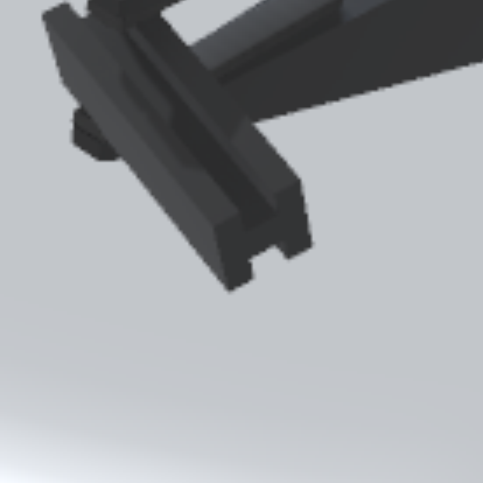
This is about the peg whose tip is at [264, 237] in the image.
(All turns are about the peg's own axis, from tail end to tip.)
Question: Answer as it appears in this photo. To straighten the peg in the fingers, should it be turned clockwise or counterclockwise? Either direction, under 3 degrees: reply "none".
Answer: clockwise
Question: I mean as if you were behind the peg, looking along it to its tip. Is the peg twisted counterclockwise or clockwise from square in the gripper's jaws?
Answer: clockwise
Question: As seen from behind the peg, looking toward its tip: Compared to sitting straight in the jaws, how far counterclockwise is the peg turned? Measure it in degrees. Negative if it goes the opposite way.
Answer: -20
